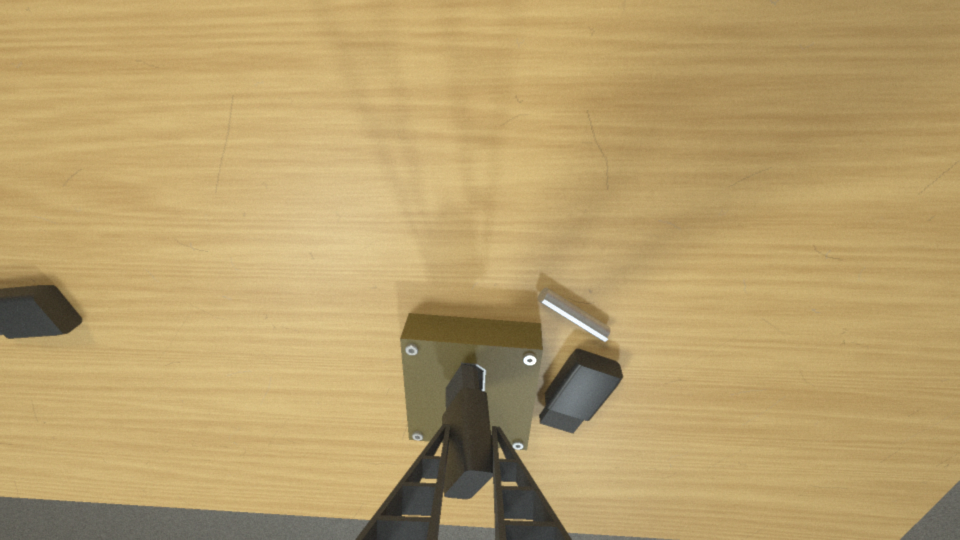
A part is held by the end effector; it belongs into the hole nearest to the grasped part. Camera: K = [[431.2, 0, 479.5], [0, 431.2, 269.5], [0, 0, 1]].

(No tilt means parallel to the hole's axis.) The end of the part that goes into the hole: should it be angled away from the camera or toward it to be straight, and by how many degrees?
Away from the camera, 7°
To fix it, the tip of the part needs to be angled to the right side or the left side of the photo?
It needs to be angled to the right side.
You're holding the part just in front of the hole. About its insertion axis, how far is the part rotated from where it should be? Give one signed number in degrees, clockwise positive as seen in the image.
+22°
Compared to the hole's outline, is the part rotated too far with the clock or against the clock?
with
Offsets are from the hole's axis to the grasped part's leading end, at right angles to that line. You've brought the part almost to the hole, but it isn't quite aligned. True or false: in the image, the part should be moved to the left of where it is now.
False
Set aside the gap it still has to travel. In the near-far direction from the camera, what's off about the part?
It's too near the camera.
